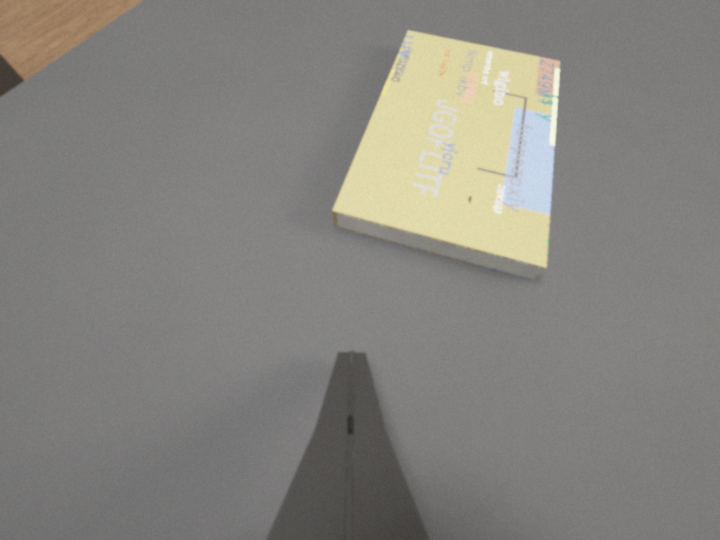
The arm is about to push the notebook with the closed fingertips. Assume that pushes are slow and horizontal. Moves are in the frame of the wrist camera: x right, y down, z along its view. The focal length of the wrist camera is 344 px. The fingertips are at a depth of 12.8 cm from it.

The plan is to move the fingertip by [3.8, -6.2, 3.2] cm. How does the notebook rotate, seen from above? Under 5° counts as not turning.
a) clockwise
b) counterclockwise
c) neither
c

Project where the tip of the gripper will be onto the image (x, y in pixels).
[435, 208]
